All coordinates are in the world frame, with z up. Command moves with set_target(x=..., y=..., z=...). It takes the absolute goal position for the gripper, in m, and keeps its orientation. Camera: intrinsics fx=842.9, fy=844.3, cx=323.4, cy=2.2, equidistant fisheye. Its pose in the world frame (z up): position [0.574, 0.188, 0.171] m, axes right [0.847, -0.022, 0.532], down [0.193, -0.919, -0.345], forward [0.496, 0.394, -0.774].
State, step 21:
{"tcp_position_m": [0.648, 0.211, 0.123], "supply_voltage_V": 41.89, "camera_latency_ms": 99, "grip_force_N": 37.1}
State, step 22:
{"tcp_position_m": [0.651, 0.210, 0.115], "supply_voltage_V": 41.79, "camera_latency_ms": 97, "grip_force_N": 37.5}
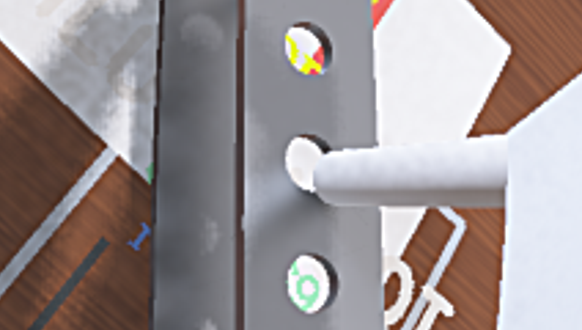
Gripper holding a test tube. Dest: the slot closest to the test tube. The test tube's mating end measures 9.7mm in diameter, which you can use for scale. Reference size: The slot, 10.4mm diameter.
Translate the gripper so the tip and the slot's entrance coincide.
set_target(x=0.648, y=0.213, z=0.113)

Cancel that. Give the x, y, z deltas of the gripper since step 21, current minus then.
[0.003, -0.001, -0.008]

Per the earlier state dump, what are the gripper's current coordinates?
[0.651, 0.210, 0.115]
